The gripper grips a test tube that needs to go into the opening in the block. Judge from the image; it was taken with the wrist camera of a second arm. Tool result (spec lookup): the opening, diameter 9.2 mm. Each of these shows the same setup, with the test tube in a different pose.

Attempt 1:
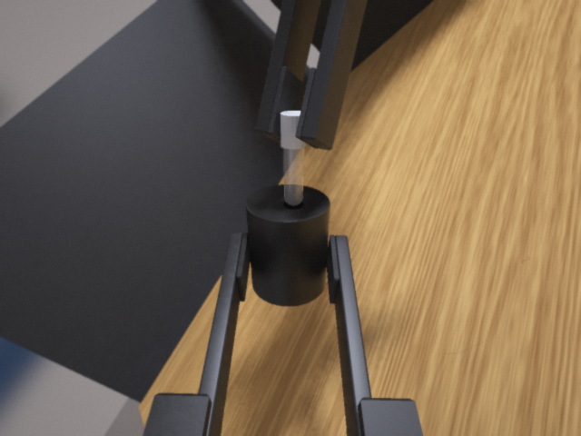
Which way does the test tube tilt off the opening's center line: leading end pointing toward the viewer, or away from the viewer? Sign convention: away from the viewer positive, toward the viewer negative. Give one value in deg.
0
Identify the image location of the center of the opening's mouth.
[293, 204]
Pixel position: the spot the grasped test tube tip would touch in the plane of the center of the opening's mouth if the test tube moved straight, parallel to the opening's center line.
[293, 204]

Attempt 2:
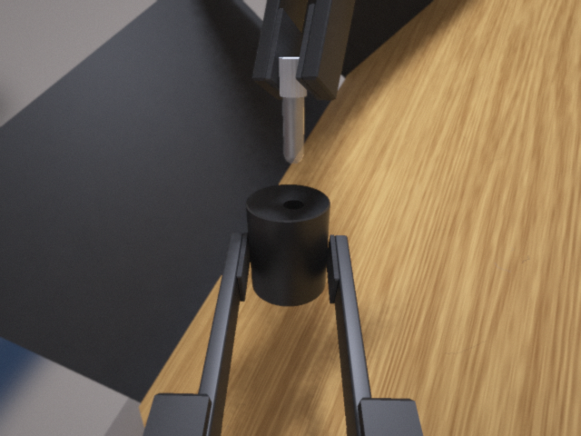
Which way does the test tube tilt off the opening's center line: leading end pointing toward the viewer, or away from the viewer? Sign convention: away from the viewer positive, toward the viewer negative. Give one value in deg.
0
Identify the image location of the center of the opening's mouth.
[293, 204]
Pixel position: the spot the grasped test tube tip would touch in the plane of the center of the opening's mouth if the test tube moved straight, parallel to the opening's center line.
[293, 204]

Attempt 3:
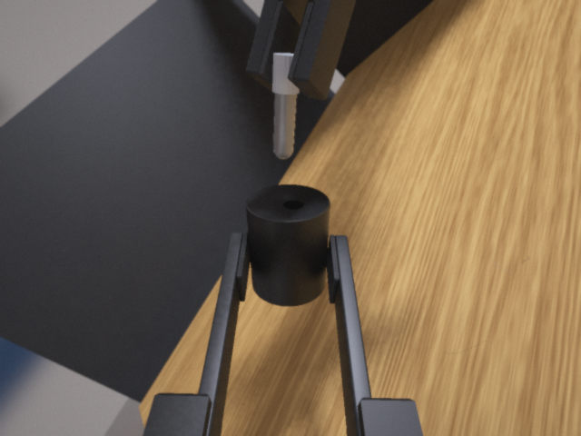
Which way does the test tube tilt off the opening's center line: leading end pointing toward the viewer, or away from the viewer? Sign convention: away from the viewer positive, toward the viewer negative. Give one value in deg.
2
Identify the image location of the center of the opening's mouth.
[293, 204]
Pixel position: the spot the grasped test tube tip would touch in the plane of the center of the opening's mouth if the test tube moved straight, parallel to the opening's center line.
[283, 201]

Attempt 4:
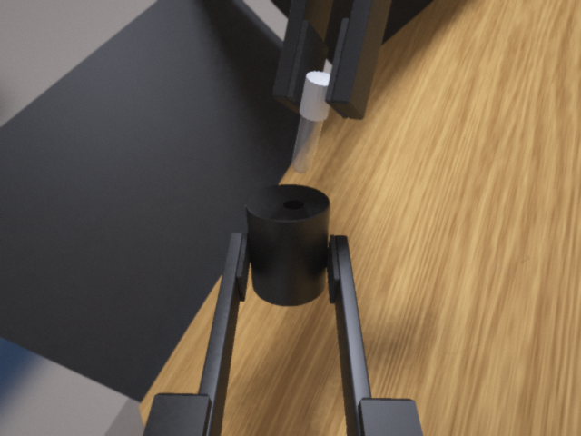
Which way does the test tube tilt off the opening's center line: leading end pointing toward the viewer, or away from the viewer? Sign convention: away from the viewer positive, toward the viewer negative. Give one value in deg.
18
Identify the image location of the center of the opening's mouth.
[293, 204]
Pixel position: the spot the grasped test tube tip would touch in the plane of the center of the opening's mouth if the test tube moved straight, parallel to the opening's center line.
[299, 206]
